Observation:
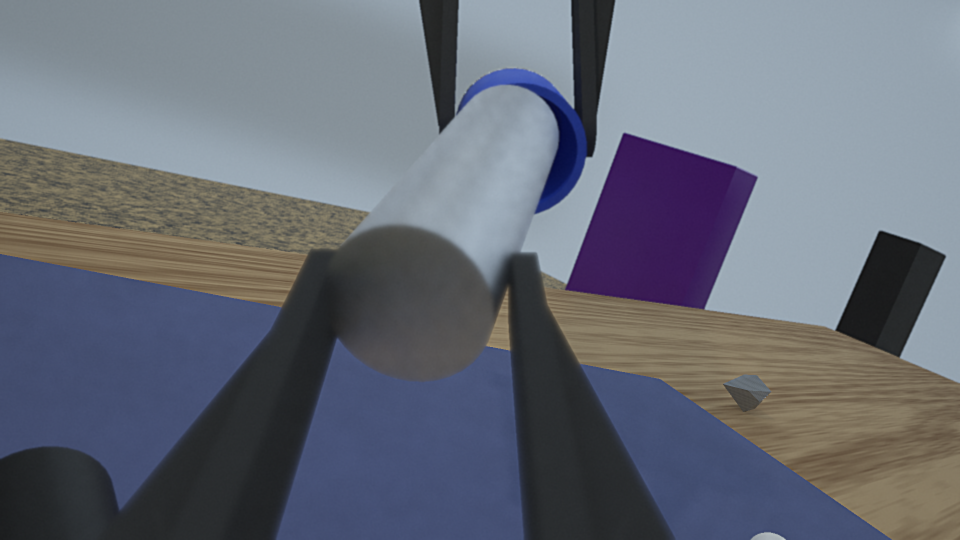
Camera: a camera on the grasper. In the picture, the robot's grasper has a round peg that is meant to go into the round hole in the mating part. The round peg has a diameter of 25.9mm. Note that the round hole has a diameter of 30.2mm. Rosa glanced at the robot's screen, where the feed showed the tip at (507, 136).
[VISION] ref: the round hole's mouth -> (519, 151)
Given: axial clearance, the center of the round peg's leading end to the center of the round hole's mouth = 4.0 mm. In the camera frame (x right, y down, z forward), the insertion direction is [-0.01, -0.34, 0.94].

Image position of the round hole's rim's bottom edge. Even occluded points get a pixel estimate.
(518, 207)
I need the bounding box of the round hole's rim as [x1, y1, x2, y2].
[461, 92, 577, 207]
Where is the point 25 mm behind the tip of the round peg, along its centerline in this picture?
(489, 166)
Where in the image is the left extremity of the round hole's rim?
(461, 151)
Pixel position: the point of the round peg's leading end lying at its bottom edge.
(507, 185)
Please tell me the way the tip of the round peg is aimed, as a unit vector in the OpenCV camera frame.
[0.19, -0.42, 0.89]
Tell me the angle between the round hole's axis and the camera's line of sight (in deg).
12
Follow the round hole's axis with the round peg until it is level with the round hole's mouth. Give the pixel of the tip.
(506, 133)
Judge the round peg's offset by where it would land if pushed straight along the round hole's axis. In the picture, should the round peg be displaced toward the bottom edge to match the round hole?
Yes
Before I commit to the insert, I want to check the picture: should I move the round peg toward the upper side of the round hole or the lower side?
Move it toward the lower side in the picture.
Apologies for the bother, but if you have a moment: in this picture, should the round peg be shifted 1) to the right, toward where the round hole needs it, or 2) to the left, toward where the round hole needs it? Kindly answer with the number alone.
1
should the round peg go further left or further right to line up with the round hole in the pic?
further right
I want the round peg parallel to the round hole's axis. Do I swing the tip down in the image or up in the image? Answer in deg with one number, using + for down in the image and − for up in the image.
5
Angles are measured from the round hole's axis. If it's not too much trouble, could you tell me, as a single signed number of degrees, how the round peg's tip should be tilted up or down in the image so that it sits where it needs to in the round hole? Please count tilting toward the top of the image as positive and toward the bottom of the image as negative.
-5°
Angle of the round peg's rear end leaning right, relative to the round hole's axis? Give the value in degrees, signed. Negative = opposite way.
-12
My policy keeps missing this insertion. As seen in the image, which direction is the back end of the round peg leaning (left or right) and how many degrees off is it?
Left, 12 degrees
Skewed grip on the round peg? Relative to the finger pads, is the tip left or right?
Right
